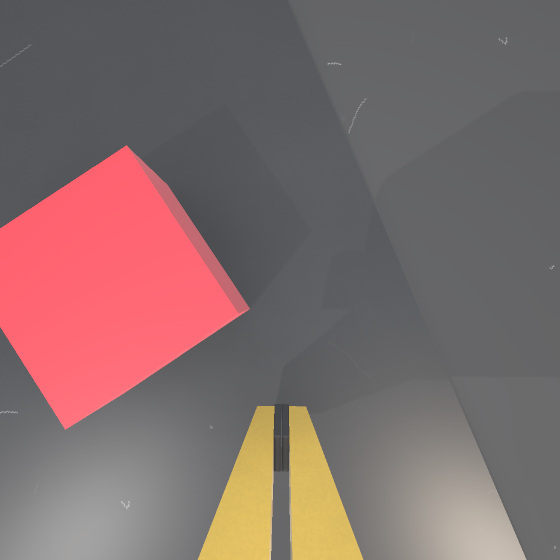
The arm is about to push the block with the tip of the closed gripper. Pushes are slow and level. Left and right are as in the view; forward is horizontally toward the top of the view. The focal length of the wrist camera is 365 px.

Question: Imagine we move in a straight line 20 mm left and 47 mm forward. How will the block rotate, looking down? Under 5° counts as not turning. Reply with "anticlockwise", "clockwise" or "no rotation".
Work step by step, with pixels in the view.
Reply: The push goes from (281, 419) to (218, 270).
In the view, it goes mostly up.
The center of mass is at (125, 286). Projected to the push's height, it's at (135, 287).
The push's line passes right of the center of mass.
Pushing up, right of the center of mass, turns it counterclockwise.
Answer: anticlockwise

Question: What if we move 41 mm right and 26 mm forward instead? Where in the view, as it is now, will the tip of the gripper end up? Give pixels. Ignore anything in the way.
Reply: (411, 334)

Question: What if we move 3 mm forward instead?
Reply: (281, 411)

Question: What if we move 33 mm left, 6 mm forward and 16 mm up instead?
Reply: (160, 416)
